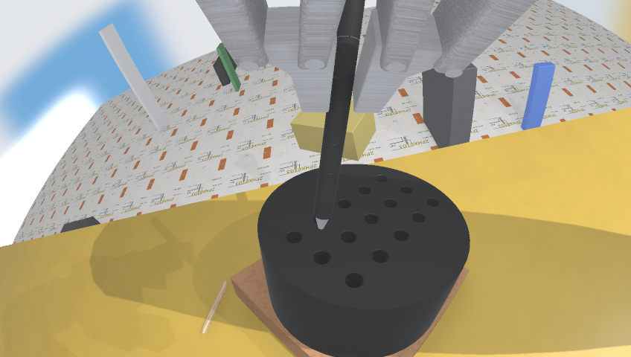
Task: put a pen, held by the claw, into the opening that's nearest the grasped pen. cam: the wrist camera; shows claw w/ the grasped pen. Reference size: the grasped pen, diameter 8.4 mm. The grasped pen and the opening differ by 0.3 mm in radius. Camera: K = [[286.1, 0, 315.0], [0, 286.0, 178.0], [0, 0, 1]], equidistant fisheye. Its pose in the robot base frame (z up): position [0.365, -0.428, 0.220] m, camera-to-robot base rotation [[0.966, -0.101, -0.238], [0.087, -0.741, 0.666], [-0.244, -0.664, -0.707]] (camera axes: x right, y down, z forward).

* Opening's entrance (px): (321, 257)
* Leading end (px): (320, 231)
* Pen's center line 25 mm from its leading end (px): (327, 185)
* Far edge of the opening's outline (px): (322, 250)
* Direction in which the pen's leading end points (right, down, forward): [-0.11, 0.87, 0.48]
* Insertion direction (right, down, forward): [0.00, 0.85, 0.53]
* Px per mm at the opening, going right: 2.0
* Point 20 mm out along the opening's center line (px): (322, 227)
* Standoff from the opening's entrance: 18 mm
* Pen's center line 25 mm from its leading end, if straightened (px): (320, 186)
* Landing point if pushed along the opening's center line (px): (319, 257)
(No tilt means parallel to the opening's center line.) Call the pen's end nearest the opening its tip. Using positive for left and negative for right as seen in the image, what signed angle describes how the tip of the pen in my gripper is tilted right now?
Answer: 6.0°
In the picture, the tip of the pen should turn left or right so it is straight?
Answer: right
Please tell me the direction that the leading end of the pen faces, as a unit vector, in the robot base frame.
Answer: [-0.31, -0.33, -0.89]
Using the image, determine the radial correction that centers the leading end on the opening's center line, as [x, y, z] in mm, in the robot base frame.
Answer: [1.0, 0.3, -0.3]
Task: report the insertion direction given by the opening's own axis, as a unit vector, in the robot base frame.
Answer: [-0.21, -0.27, -0.94]
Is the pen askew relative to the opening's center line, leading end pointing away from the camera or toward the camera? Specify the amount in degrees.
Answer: 3.1° toward
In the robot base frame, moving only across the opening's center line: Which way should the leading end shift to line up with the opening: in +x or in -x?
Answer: +x
